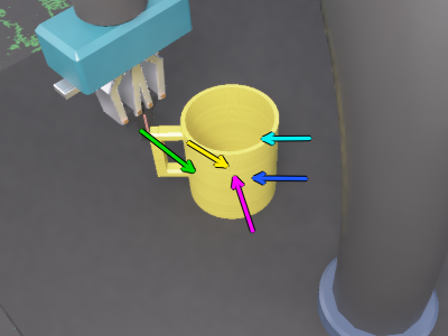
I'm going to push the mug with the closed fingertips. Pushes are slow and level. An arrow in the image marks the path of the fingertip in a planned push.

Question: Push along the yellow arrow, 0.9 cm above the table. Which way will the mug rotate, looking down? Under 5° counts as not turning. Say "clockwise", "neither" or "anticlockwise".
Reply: clockwise
